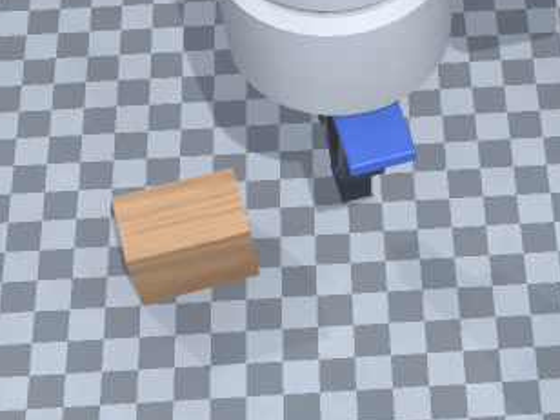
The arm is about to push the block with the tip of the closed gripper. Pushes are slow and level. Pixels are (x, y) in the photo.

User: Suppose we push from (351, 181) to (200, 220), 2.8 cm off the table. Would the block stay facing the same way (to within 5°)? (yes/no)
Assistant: yes
